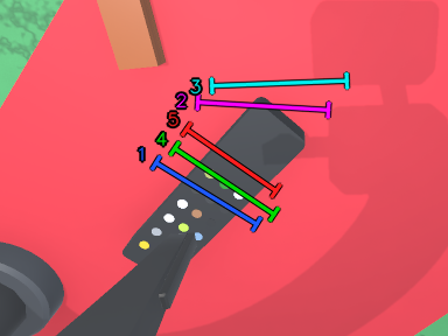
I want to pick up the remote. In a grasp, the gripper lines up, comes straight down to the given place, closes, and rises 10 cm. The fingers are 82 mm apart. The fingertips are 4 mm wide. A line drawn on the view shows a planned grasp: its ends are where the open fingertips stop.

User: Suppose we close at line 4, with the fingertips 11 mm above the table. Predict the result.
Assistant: It's held firmly, and lifts cleanly.
